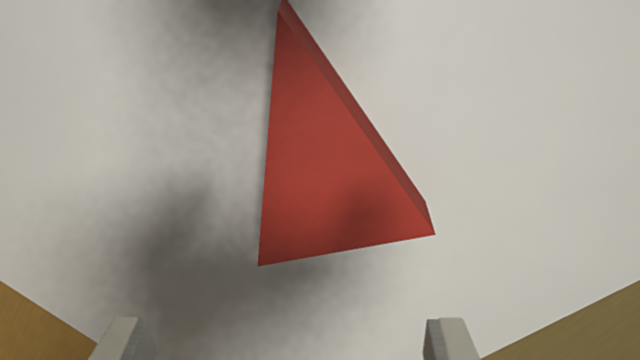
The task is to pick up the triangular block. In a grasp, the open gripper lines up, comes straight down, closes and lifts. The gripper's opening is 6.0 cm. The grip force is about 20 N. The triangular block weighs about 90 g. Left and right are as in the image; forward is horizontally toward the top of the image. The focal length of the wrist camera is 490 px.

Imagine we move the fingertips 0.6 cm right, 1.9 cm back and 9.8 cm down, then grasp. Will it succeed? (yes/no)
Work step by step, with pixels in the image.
Open fingertips: (250, 181) and (395, 180)
Their height above the table: 1.5 cm
Way in: a finger hits the triangular block at (400, 183).
Answer: no

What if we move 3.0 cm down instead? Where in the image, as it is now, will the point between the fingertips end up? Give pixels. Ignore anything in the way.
(296, 249)

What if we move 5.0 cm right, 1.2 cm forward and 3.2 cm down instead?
(485, 209)

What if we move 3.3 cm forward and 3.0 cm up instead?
(263, 336)
